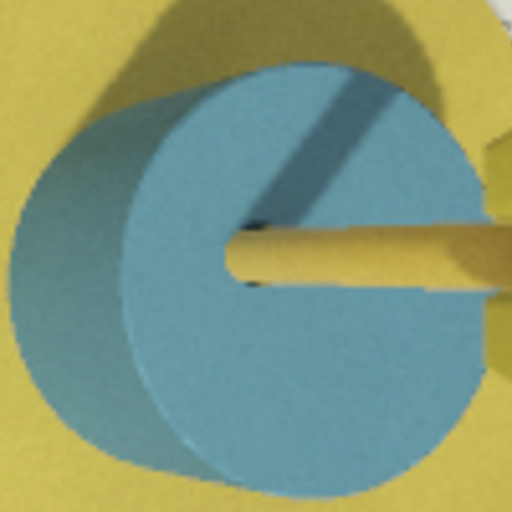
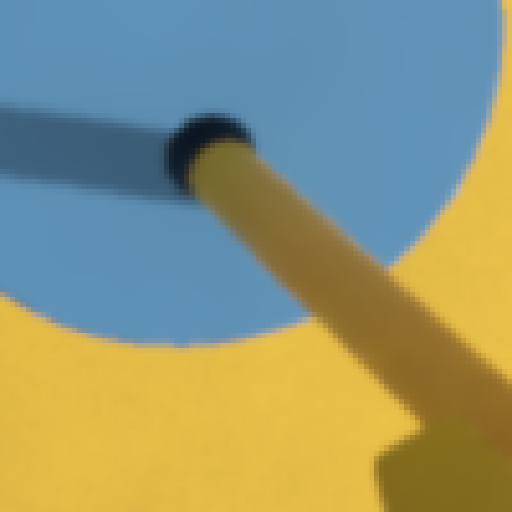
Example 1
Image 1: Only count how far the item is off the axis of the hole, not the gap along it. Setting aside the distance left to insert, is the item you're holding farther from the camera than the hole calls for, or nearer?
Nearer

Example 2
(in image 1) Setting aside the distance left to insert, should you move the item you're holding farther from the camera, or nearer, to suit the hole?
Farther

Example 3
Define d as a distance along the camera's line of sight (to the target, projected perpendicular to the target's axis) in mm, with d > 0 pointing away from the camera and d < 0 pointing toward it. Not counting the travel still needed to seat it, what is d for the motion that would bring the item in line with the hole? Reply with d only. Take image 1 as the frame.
2

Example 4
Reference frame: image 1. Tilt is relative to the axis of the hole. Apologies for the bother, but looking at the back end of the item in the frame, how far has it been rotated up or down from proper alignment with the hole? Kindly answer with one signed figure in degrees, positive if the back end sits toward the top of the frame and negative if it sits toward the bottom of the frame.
-2°

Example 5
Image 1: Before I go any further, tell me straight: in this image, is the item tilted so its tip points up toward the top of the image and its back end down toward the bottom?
Yes
